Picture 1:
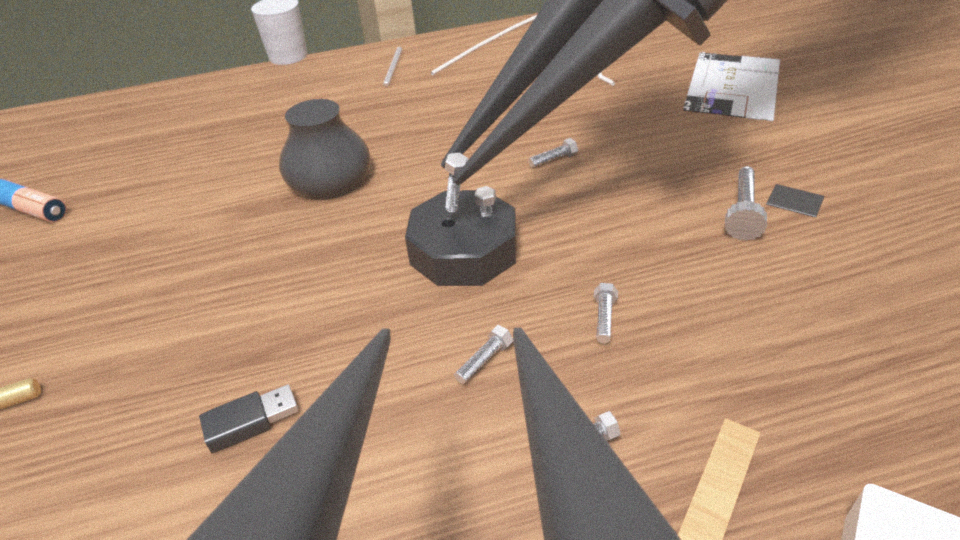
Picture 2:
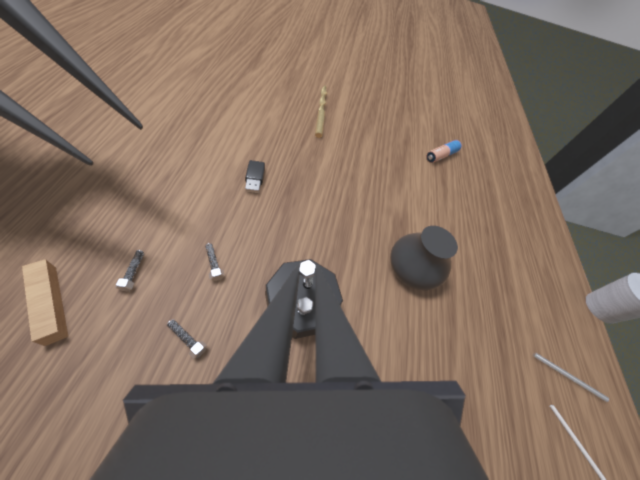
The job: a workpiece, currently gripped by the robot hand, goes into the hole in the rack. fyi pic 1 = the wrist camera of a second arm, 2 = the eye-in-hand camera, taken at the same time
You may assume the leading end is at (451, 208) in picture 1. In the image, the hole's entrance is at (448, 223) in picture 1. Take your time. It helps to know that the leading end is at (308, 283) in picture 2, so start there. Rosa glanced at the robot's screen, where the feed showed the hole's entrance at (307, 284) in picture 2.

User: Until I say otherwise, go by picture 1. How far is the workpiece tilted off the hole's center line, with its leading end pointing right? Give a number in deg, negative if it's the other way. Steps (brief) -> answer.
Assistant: Leading end at (451, 208)
20 mm back along its center line: (455, 176)
If it were straight, that would be at (447, 173)
The difference has a component of 7.3 px right
At about 2.18 px/mm, that's 7.3 / 2.18 = 3.3 mm
Its rear end leans asin(3.3 / 20) = 9° that way, so its leading end points left
Answer: -9
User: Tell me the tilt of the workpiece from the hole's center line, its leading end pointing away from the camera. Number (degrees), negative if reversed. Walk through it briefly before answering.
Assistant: If it were straight, the workpiece would be seen about 53° from end-on
It's seen about 47° from end-on
Its rear end leans 53 - 47 = 6° toward the camera, so its leading end points away from the camera
Answer: 6
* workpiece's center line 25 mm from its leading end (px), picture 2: (307, 270)
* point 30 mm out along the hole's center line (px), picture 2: (314, 265)
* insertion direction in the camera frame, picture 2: [-0.18, 0.53, 0.83]
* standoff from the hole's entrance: 8.1 mm
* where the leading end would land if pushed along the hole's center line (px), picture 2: (307, 287)
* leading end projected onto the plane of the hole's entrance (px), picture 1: (453, 221)
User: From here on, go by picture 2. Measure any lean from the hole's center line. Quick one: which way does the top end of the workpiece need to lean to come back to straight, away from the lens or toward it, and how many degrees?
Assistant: Away from the lens, 9°
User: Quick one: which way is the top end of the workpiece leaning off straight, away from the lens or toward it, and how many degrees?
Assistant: Toward the lens, 9°
